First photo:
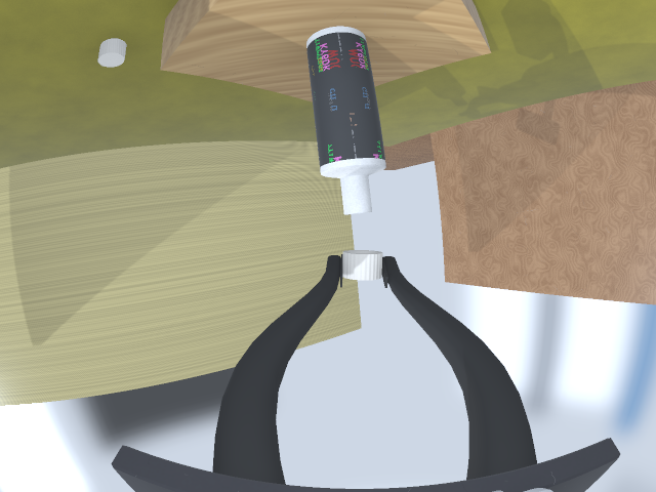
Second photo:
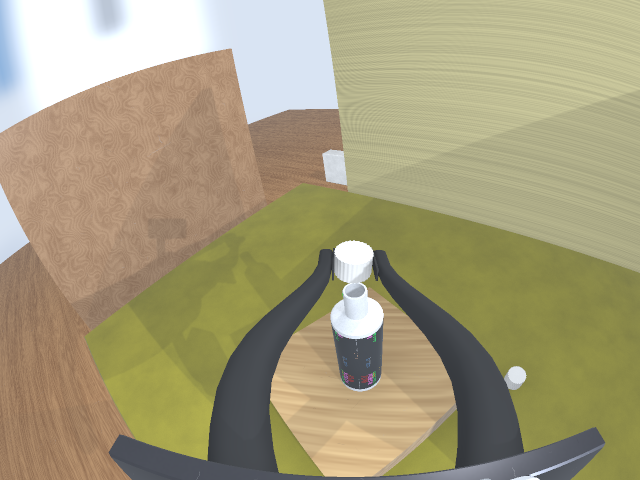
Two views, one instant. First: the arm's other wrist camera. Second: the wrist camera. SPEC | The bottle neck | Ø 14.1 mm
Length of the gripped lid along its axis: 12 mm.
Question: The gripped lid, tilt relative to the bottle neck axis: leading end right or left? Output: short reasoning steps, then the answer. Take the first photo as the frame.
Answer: Leading end at [362, 252]
10 mm back along its center line: [362, 272]
If it were straight, that would be at [364, 272]
The difference has a component of 2.5 px left
At about 2.03 px/mm, that's 2.5 / 2.03 = 1.2 mm
Its tail end leans asin(1.2 / 10) = 7° that way, so its leading end points right
Final answer: right

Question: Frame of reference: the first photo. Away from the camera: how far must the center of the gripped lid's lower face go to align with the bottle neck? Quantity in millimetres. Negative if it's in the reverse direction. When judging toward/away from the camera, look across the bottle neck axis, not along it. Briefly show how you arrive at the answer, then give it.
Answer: The first photo: leading end at [362, 252], bottle neck at [358, 213]
The second photo: leading end at [352, 270], bottle neck at [354, 290]
Let g be the gap along the axis, d the offset away from the first photo's camera, and s the offset to the right in the first photo
s ≈ 0.3 mm
In the first photo it looks 18.8 mm out along the axis: 1.0 g + 0.01 d = 18.8
In the second photo it looks 10.3 mm out along the axis: 0.71 g + 0.71 d - 0.01 s = 10.3
Solving: g = 18.8 mm, d = -4.3 mm
Final answer: 4.3
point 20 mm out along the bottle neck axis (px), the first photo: [362, 253]
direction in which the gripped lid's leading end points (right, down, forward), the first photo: [0.02, -1.00, -0.09]
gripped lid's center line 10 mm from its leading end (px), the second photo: [353, 255]
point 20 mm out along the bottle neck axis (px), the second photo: [352, 263]
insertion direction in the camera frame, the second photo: [0.14, 0.81, 0.56]
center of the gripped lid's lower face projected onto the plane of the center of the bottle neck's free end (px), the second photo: [354, 295]
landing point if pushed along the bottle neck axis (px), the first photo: [358, 213]
